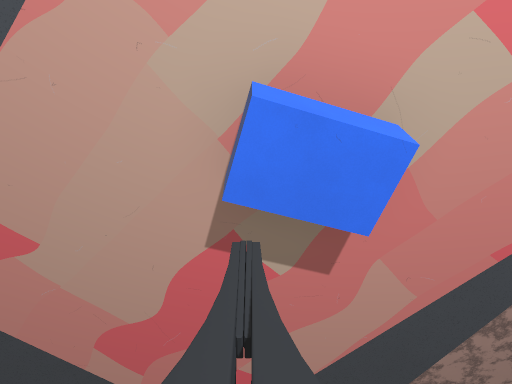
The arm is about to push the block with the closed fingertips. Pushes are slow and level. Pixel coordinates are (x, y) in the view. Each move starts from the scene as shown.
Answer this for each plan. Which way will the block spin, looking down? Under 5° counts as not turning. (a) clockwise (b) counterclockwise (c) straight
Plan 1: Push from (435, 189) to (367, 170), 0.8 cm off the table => c
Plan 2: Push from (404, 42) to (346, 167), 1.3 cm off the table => a
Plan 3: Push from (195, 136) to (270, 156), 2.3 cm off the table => c
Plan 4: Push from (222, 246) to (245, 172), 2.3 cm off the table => a
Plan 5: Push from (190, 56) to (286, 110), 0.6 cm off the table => a
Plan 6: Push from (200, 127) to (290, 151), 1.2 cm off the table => c
